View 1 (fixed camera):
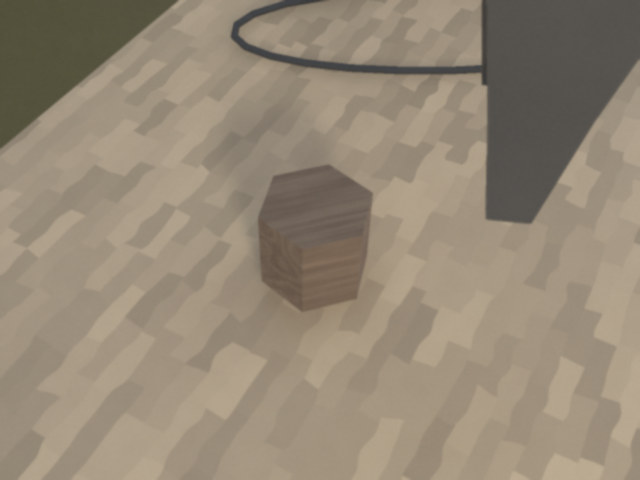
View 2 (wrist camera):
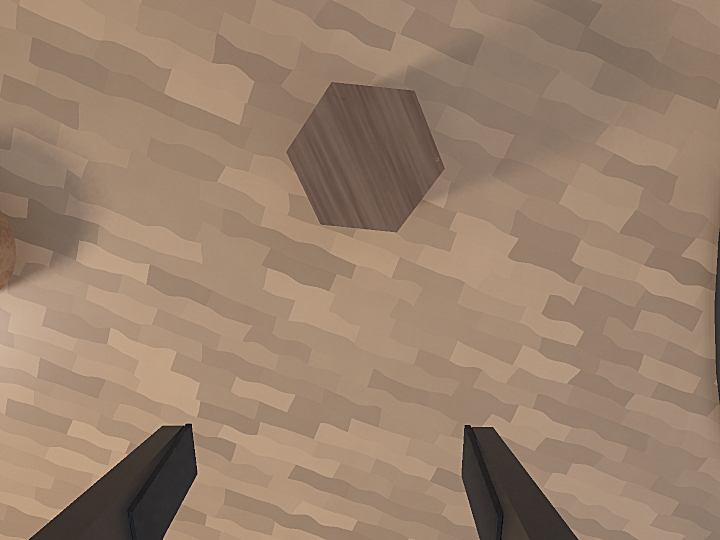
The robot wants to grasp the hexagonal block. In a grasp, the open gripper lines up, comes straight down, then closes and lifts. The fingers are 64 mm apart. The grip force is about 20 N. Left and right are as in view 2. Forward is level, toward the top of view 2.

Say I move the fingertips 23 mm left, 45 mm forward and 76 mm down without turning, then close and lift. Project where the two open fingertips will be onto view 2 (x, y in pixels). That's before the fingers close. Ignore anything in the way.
[202, 218] and [367, 217]

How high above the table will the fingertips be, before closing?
14 mm

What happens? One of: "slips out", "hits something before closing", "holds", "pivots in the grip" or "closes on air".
hits something before closing
